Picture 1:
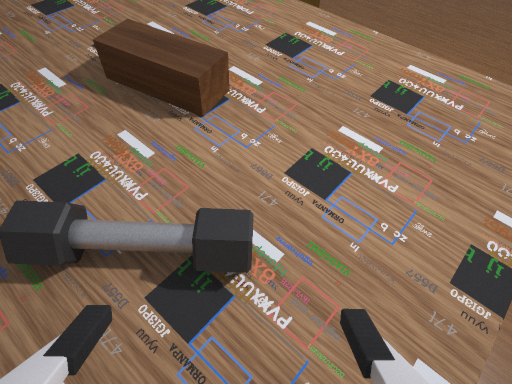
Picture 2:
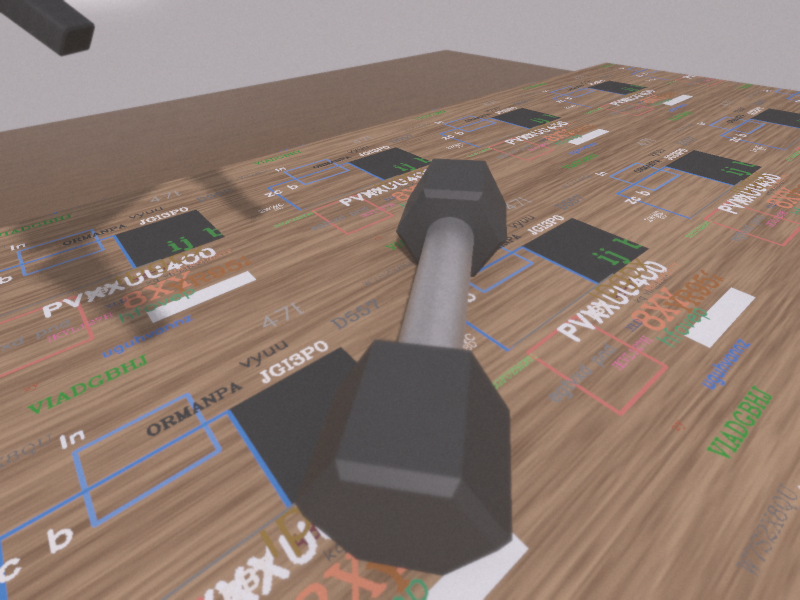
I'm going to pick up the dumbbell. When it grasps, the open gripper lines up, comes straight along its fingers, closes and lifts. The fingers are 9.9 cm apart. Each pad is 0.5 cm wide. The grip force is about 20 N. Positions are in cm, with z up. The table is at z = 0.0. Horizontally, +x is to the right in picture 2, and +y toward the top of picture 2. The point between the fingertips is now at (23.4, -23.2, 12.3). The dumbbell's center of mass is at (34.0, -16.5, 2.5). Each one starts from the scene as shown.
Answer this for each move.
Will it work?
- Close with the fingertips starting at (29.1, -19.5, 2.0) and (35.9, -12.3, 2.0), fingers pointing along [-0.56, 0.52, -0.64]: No
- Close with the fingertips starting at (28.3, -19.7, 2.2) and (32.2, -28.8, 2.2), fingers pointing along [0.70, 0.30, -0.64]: No
